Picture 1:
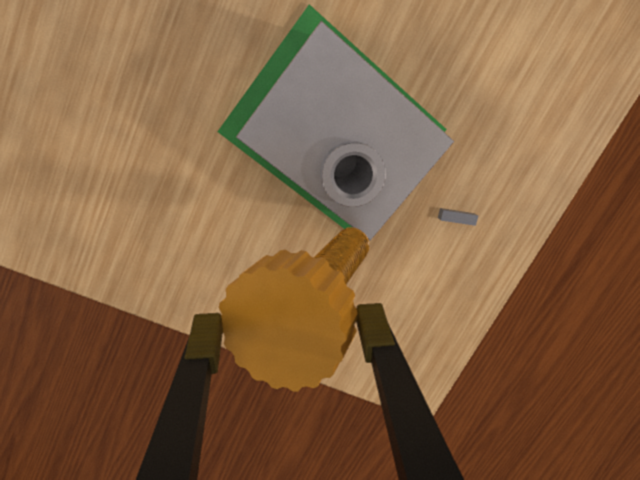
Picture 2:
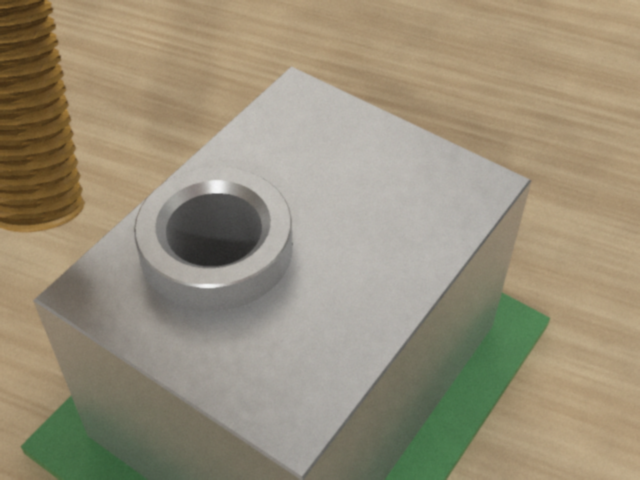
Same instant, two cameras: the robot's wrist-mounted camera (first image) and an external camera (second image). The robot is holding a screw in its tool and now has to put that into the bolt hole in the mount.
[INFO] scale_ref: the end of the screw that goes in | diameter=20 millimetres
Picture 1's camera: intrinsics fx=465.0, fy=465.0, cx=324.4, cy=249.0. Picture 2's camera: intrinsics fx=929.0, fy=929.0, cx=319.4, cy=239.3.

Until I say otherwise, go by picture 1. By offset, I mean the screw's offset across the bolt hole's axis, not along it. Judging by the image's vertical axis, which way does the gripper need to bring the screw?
Up
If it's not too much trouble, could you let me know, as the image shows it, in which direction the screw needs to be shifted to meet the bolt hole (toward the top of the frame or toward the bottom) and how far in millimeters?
Toward the top of the frame, 36.7 mm
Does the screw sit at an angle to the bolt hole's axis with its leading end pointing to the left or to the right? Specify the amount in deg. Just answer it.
Right, 23°
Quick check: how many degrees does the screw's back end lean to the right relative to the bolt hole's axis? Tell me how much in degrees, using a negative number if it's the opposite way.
-23
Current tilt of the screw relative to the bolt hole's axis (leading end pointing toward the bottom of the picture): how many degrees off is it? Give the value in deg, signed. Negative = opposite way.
0
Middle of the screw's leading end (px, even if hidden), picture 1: [352, 244]
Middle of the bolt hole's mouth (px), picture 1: [354, 175]
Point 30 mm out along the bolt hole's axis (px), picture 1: [363, 186]
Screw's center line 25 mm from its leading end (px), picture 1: [340, 259]
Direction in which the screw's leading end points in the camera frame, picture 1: [0.30, -0.31, 0.90]
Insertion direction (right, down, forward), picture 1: [-0.09, -0.32, 0.94]
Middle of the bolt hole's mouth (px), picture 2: [213, 222]
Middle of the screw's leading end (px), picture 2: [38, 212]
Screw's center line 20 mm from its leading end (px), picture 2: [21, 124]
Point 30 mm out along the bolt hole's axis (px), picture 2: [200, 122]
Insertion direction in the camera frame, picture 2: [-0.01, 0.63, 0.78]
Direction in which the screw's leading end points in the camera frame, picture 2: [0.02, 0.88, 0.47]
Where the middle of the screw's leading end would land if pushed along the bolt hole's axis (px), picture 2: [43, 227]
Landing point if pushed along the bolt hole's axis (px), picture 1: [351, 241]
